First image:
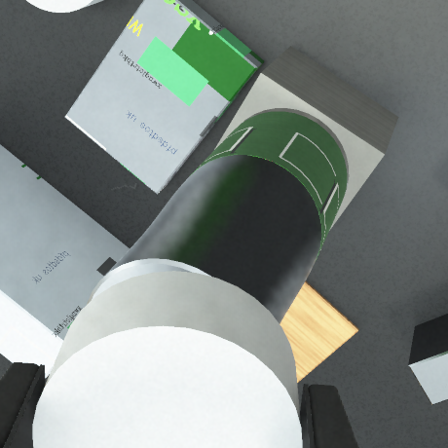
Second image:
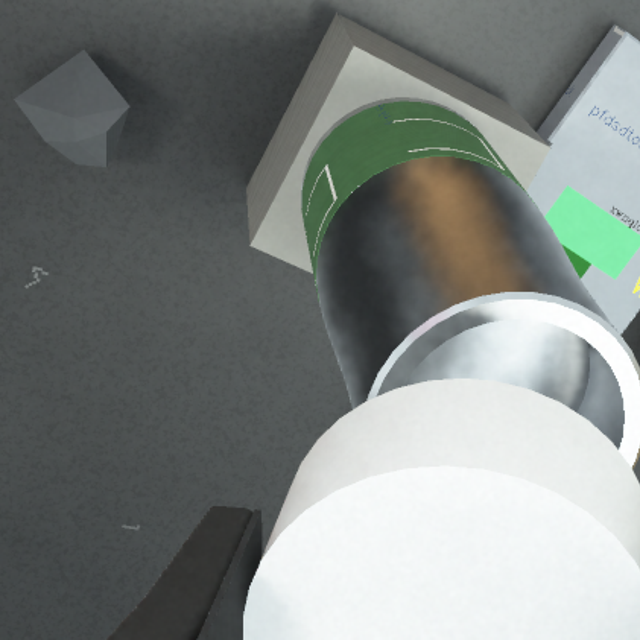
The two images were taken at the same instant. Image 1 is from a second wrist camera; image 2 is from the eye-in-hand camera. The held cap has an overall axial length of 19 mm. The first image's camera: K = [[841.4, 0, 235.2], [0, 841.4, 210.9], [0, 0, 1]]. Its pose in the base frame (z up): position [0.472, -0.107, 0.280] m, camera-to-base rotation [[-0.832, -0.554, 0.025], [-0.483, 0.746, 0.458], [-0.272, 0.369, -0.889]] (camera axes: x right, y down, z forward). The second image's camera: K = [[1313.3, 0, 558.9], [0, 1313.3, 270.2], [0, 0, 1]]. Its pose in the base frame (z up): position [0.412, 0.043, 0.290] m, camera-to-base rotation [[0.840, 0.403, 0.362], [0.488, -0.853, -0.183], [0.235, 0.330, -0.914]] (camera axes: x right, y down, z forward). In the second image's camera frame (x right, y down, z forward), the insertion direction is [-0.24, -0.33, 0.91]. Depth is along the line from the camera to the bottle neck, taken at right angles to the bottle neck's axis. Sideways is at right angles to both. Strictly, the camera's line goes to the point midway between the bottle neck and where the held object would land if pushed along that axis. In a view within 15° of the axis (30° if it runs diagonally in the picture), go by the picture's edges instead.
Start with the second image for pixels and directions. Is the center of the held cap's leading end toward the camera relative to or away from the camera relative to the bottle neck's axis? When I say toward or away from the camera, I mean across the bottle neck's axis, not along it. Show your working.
The second image: leading end at (468, 543), bottle neck at (509, 431)
The first image: leading end at (177, 377), bottle neck at (167, 344)
Let g be the gap along the axis, d the offset away from the second image's camera, and s the offset to the right in the second image
s ≈ -9.2 mm
In the second image it looks 9.4 mm out along the axis: 0.48 g + 0.87 d + 0.05 s = 9.4
In the first image it looks 3.8 mm out along the axis: 0.61 g - 0.53 d + 0.59 s = 3.8
Solving: g = 16.9 mm, d = 2.0 mm
Final answer: Away
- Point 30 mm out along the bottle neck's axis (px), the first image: (104, 437)
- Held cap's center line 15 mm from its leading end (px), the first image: (169, 430)
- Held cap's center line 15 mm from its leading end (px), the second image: (455, 626)
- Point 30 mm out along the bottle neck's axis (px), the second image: (568, 560)
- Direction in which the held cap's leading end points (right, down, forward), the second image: [0.02, -0.36, 0.93]
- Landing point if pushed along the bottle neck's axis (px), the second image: (444, 472)
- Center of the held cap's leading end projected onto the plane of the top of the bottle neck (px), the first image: (207, 329)
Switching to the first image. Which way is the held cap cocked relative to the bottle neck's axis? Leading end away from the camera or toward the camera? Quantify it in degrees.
Away, 8 degrees
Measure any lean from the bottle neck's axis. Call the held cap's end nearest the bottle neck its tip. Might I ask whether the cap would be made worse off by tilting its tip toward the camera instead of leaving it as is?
No
